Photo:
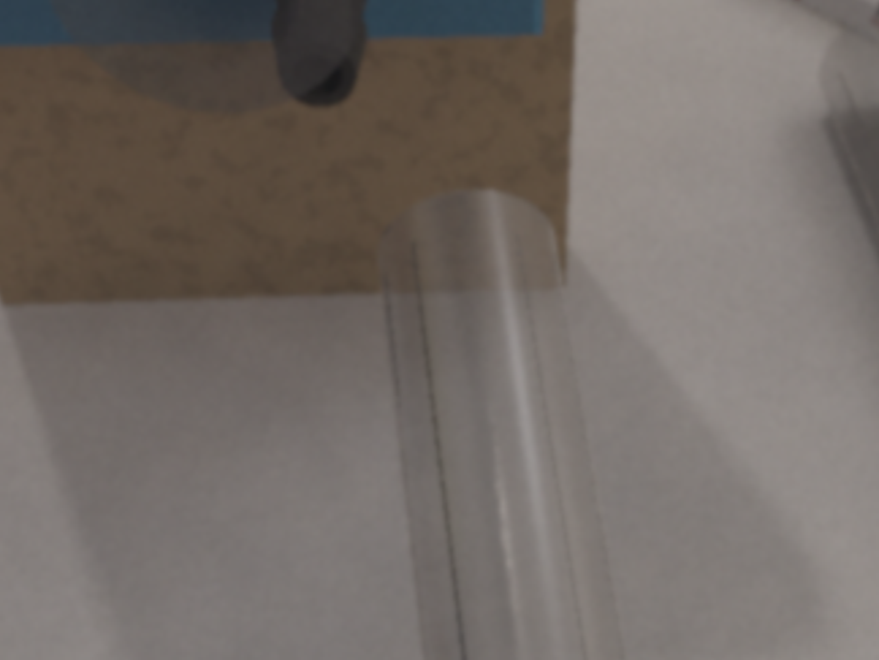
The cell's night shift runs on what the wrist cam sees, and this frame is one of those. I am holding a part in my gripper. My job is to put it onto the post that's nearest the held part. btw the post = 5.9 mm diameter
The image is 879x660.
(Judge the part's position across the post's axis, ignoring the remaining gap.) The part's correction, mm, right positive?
-8.6 mm
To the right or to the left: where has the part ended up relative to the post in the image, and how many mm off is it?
To the right, 8.6 mm
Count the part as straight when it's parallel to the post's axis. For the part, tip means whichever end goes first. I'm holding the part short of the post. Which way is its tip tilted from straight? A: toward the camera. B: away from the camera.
A
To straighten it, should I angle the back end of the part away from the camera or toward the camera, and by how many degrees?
Toward the camera, 9 degrees
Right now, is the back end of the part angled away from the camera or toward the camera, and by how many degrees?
Away from the camera, 9 degrees
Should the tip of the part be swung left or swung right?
It should be swung right.
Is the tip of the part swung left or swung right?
It's swung left.
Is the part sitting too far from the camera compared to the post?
Yes
